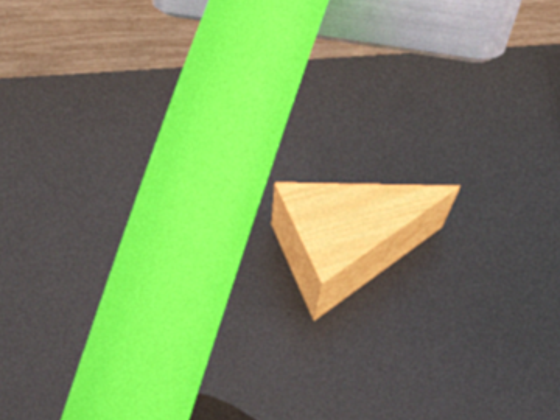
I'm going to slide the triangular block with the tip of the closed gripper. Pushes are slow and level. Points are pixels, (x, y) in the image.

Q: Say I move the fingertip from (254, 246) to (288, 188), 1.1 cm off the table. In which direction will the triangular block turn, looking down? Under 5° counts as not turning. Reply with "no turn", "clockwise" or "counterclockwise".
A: clockwise
